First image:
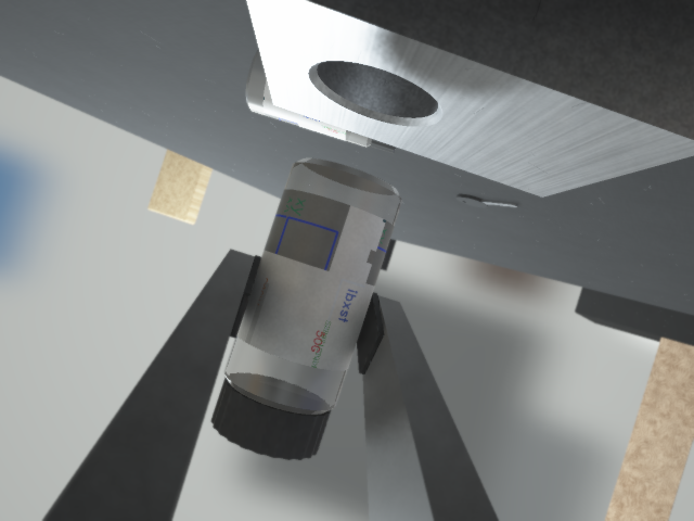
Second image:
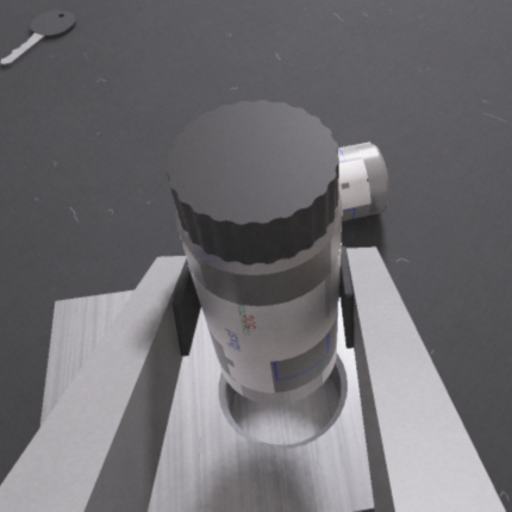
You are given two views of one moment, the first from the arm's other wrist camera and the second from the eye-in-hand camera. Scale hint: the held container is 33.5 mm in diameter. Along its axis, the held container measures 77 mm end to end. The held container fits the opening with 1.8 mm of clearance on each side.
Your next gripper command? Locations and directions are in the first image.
It's lined up and straight, so slide it straight in.
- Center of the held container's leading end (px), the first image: (349, 177)
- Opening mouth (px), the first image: (374, 97)
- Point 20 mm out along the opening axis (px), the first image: (353, 161)
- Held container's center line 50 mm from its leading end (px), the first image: (295, 341)
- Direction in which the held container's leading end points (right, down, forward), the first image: [0.31, -0.95, 0.03]
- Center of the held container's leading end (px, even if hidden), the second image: (278, 350)
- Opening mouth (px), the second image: (283, 384)
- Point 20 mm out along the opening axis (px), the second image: (279, 355)
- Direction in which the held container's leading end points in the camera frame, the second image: [0.01, 0.61, 0.79]
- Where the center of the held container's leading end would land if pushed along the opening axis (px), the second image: (283, 387)
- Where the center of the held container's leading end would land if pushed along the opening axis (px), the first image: (375, 96)

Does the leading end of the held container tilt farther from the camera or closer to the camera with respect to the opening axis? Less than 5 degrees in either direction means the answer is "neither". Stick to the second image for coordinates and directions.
neither
